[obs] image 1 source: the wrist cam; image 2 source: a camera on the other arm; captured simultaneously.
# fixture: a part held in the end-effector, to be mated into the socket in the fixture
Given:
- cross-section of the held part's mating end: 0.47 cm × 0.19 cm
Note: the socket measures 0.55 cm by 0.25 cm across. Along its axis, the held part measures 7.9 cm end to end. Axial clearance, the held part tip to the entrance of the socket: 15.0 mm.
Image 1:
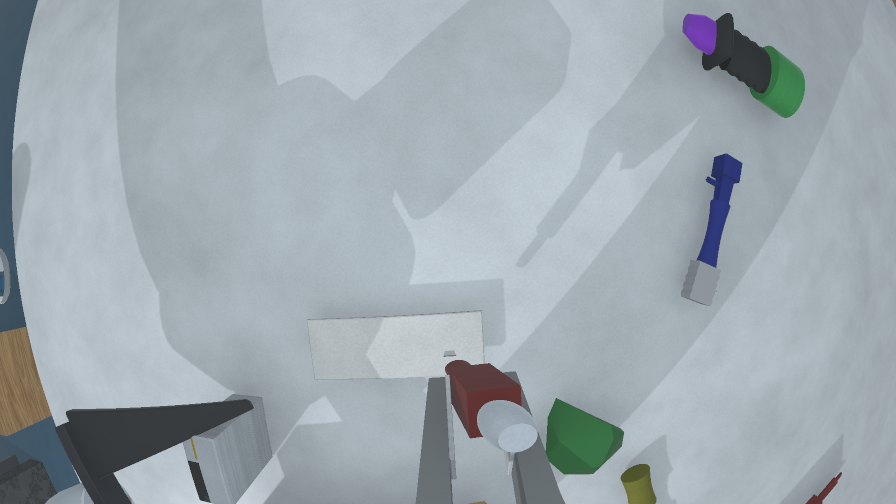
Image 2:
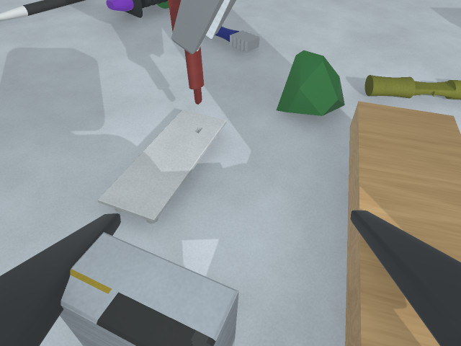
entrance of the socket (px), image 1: (449, 353)
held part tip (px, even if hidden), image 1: (454, 364)
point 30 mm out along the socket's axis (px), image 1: (451, 378)
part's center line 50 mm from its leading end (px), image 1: (483, 398)
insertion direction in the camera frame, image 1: [-0.01, -0.03, 1.00]
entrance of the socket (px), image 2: (198, 130)
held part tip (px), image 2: (198, 103)
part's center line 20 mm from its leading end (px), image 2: (194, 61)
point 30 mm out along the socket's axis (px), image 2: (195, 75)
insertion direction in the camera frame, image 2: [-0.02, 0.73, 0.69]
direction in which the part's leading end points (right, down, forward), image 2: [0.05, 0.83, 0.56]
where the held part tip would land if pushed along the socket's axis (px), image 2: (199, 128)
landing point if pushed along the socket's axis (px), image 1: (453, 353)
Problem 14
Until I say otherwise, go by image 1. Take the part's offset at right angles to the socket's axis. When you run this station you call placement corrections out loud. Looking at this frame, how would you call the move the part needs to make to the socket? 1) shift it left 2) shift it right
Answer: 1
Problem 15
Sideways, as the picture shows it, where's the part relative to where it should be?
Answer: Too far right
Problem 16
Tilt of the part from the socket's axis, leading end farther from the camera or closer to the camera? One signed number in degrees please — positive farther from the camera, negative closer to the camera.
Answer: 7.2
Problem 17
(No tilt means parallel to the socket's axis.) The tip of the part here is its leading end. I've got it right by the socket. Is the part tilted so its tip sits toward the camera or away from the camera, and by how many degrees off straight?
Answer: Tip away from the camera, 7.2°
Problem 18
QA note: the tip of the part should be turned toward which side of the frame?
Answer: Right
